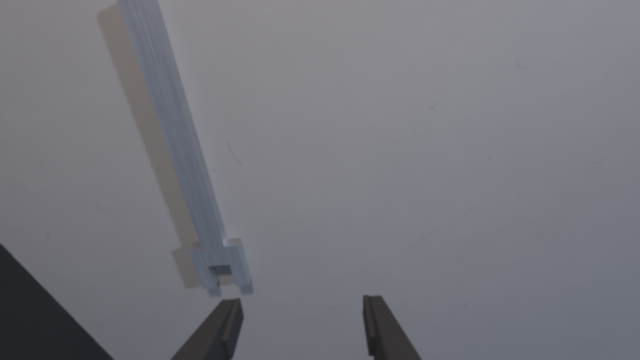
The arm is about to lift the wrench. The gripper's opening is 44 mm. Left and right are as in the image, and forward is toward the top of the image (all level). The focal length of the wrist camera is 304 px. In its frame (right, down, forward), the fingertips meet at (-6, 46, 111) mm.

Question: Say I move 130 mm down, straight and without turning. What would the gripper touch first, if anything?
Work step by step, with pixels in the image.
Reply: Path of the gripper's tip: (302, 305) to (312, 167)
Height above the table: 141 mm to 11 mm
Nothing is in the way.
Answer: Nothing

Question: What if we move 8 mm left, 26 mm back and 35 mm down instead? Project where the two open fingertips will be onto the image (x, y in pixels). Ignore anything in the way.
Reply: (248, 288) and (335, 286)

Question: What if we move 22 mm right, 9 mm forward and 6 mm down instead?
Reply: (302, 277) and (421, 274)

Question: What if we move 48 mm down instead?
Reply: (264, 231) and (351, 229)
